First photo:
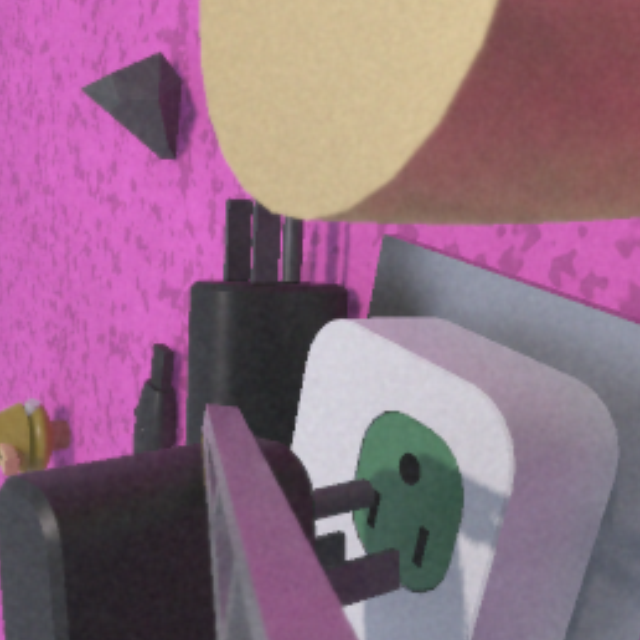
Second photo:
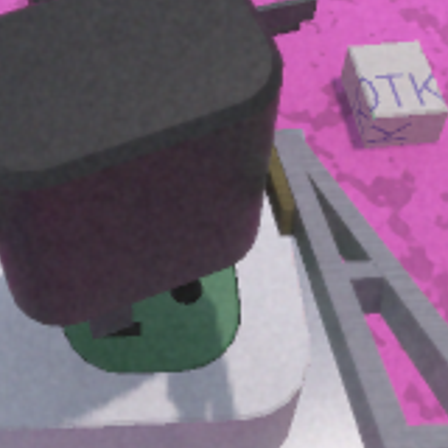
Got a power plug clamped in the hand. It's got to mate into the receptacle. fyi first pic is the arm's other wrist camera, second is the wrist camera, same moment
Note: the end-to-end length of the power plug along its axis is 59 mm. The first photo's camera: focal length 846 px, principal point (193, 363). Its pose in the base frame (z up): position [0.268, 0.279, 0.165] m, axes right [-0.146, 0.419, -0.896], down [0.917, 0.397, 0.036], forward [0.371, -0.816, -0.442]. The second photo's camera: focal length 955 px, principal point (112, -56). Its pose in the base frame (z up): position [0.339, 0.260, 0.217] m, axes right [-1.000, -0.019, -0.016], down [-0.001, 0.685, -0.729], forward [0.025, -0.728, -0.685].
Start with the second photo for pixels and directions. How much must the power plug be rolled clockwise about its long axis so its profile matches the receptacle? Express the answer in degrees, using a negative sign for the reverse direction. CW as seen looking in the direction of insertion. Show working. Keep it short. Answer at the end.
Across its tip, its midline runs from (79, 296) to (178, 259)
Matched to the receptacle, that would run from (76, 280) to (182, 274)
So it's rolled about 17° anticlockwise
Answer: 17
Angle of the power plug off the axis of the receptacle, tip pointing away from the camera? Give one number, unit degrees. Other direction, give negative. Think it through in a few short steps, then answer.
If it were straight, the power plug would be seen about 28° from end-on
It's seen about 22° from end-on
Its tail end leans 28 - 22 = 6° nearer to the camera, so its tip points further from the camera
Answer: 6
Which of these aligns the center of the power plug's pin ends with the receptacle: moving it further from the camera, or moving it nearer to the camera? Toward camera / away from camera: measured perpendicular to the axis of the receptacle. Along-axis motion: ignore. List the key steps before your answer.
The second photo: tip at (129, 277), receptacle at (149, 289)
The first photo: tip at (368, 527), receptacle at (402, 500)
Let g be the gap along the axis, d the offset away from the second photo's camera, and s the offset to the right in the second photo
s ≈ -3.1 mm
In the second photo it looks 1.7 mm out along the axis: 0.45 g + 0.89 d + 0.02 s = 1.7
In the first photo it looks 6.1 mm out along the axis: 0.78 g + 0.5 d - 0.38 s = 6.1
Solving: g = 7.5 mm, d = -1.8 mm
Answer: further
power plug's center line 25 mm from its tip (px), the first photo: (243, 560)
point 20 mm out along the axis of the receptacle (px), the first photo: (303, 514)
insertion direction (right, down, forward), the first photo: [0.90, -0.04, 0.44]
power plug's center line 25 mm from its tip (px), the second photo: (123, 203)
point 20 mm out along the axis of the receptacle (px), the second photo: (150, 224)
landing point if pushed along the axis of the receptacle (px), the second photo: (129, 300)
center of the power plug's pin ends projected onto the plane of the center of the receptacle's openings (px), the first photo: (404, 522)
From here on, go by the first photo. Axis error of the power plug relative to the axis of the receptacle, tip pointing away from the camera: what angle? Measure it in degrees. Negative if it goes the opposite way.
3
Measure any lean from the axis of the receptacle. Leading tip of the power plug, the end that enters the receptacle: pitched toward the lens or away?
Away
